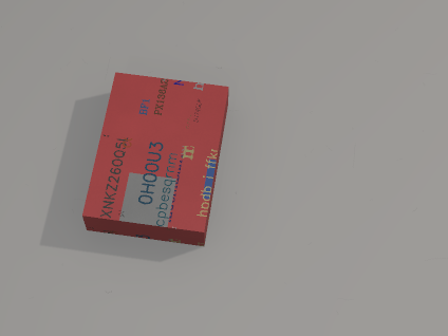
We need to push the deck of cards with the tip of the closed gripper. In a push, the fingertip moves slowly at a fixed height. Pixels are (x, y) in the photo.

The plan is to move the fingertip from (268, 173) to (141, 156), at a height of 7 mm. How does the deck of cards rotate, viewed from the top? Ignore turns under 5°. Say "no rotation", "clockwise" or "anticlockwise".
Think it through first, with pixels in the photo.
In the photo, it goes mostly left.
The center of mass is at (158, 157).
The push's line passes through the center of mass.
Pushing left, through the center of mass, slides it with almost no turn.
Answer: no rotation
